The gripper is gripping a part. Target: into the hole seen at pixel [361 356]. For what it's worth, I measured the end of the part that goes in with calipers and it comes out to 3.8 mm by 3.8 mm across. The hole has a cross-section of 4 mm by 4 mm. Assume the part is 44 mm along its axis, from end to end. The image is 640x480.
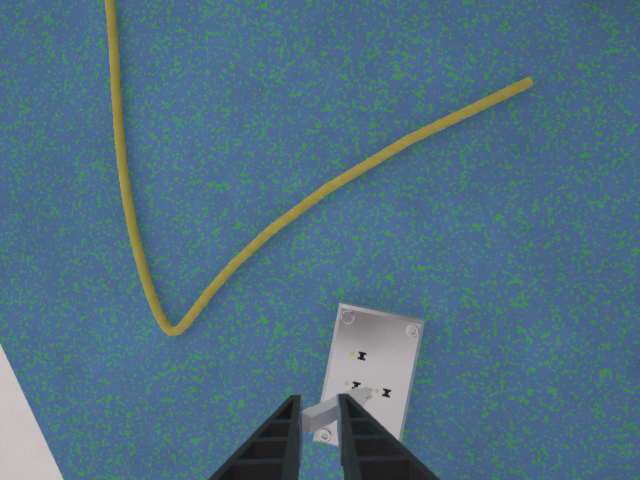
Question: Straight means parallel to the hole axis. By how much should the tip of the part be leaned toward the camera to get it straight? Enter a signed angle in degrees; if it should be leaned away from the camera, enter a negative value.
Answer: 2°
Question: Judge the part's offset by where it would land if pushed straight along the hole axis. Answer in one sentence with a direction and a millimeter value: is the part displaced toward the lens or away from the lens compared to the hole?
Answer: It is displaced 5 mm away from the lens.
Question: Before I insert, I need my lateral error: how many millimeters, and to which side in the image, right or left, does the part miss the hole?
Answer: 4 mm, right
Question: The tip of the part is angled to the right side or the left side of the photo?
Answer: It is angled to the right side.
